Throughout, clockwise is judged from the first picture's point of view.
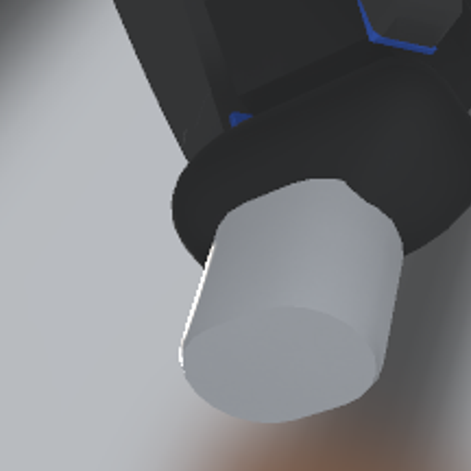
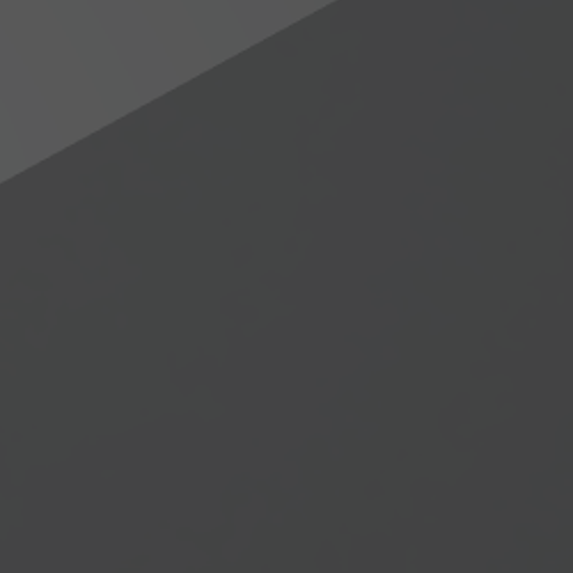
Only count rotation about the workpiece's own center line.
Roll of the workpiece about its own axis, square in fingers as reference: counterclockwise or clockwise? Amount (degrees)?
28° clockwise
